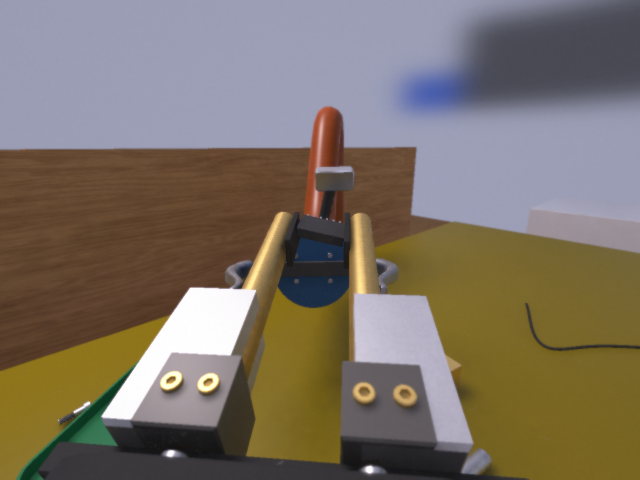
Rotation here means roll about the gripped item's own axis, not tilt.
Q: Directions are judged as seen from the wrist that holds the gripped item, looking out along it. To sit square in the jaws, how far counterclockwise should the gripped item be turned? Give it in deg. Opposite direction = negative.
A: 13
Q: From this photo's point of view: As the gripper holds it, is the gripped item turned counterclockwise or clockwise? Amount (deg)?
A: 13° clockwise
